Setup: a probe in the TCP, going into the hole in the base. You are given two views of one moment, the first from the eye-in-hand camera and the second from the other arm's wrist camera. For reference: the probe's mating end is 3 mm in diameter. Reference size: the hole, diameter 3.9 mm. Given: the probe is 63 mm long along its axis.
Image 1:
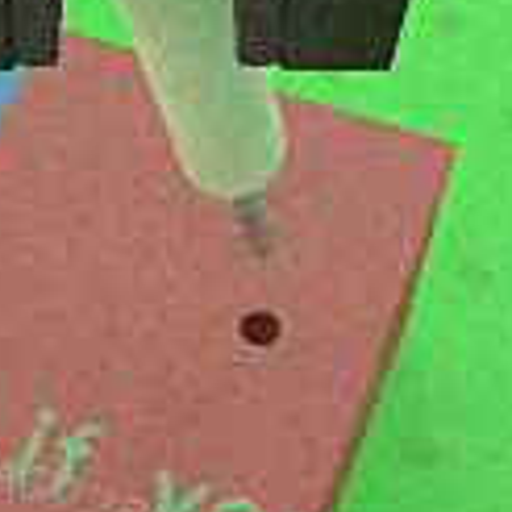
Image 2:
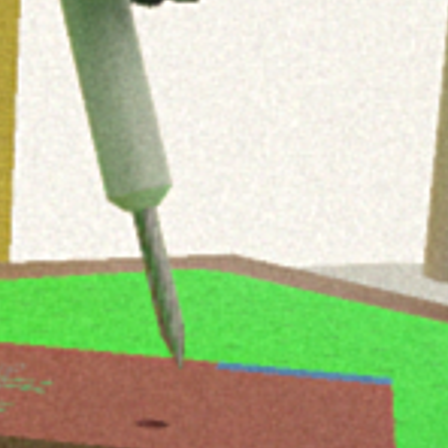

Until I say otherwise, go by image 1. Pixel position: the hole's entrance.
[260, 328]

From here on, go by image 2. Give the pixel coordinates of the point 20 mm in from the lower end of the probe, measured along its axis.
[141, 199]

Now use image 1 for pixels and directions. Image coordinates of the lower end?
[266, 257]

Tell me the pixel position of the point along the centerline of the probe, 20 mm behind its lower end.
[234, 153]

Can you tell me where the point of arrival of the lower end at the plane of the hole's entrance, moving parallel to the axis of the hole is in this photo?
[261, 301]

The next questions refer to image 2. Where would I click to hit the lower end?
[181, 369]

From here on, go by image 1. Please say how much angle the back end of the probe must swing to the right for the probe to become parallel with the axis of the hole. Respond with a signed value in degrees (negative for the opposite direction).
10

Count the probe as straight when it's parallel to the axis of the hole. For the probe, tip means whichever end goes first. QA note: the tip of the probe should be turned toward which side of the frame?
Left

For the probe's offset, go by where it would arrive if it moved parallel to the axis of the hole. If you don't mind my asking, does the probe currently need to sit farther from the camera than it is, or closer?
closer

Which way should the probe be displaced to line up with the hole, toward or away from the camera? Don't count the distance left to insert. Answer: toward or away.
toward

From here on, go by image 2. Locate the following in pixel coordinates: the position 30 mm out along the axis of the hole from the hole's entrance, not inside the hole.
[168, 162]

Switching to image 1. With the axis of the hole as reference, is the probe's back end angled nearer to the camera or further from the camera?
Nearer

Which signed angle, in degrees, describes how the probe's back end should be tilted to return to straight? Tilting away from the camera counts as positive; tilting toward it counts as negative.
+16°

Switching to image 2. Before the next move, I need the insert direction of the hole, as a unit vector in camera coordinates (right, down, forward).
[-0.05, 0.98, 0.20]

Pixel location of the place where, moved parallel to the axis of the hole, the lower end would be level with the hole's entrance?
[177, 424]

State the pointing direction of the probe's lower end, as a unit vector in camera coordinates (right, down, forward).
[0.23, 0.97, 0.03]

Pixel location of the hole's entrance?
[151, 424]
